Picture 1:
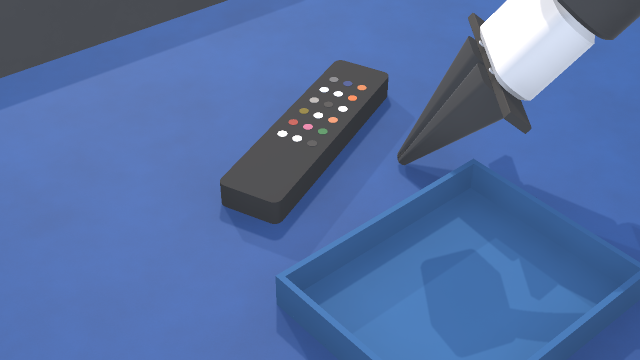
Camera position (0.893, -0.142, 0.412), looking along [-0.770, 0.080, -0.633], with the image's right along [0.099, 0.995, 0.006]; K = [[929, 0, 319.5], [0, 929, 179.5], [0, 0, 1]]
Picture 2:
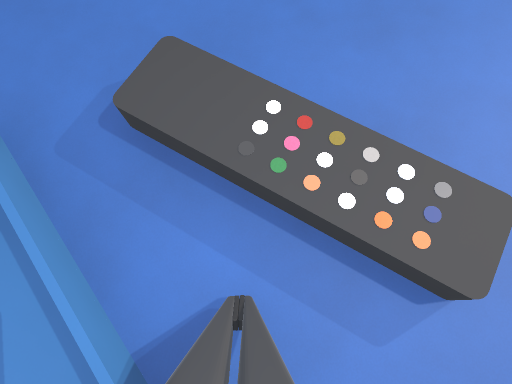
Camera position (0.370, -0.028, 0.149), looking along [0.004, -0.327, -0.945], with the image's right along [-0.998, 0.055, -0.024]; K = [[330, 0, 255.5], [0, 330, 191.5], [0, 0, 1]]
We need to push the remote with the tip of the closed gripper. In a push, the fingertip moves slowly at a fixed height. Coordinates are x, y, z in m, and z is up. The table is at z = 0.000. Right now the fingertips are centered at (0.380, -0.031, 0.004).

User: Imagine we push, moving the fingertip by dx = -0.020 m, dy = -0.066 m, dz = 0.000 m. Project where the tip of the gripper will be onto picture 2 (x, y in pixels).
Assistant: (276, 153)

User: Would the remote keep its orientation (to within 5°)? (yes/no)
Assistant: no

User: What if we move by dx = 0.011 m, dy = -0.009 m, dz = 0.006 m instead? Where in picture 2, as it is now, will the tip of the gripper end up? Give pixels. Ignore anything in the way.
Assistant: (210, 277)
